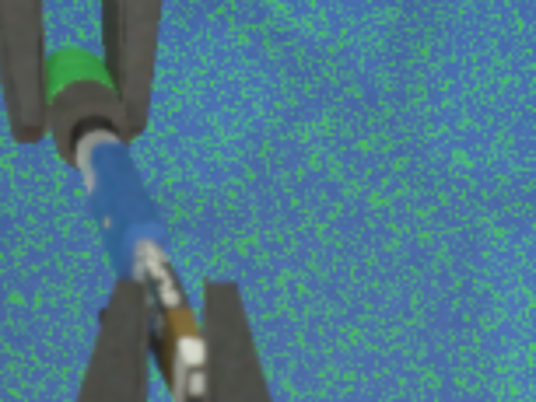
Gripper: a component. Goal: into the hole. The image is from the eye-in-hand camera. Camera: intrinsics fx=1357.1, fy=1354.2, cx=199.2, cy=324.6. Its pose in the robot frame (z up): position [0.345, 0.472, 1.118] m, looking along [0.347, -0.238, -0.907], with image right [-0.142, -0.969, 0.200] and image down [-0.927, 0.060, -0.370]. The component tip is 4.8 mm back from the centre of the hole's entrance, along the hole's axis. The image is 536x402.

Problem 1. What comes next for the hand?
It's lined up and straight, so guide it straight in.
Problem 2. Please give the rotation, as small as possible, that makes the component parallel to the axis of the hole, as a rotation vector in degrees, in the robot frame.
[0, 0, 0]
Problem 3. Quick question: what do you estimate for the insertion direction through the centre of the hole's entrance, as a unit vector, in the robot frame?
[0.81, 0.00, -0.58]
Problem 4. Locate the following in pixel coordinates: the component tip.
[98, 151]
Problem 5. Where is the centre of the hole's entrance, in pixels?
[94, 138]
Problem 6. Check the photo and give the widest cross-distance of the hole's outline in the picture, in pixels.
49
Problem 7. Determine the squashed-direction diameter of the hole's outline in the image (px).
44
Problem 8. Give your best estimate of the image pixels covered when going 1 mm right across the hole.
6.2
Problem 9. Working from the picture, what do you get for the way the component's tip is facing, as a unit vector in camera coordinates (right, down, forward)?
[-0.24, -0.54, 0.81]
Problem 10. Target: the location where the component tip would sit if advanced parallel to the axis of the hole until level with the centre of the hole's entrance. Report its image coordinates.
[93, 138]
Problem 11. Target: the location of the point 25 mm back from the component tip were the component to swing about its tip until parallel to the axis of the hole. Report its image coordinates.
[128, 226]
